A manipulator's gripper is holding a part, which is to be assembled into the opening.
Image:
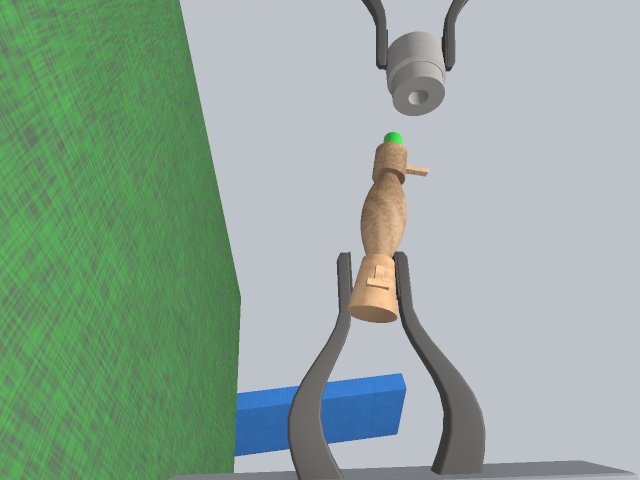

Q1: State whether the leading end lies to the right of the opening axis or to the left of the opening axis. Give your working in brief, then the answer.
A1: Leading end at (393, 138), opening at (418, 97)
Gap along the axis ≈ 17.7 mm
Pushed straight in, it lands at (390, 103)
Its miss has a component of 28.7 px to the left
Scale that way ≈ 2.68 px/mm
Offset = 28.7 / 2.68 = 10.7 mm
=> Left

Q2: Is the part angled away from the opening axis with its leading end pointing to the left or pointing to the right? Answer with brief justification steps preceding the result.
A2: Leading end at (393, 138)
50 mm back along its center line: (378, 259)
If it were straight, that would be at (404, 262)
The difference has a component of 24.7 px to the left
At about 3.25 px/mm, that's 24.7 / 3.25 = 7.6 mm
Its back end leans asin(7.6 / 50) = 9° that way, so its leading end points to the right
=> Right
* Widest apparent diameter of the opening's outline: 20 px
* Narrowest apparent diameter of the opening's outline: 14 px
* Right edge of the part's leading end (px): (402, 137)
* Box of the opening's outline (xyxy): [408, 89, 428, 104]
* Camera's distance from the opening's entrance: 16.7 cm
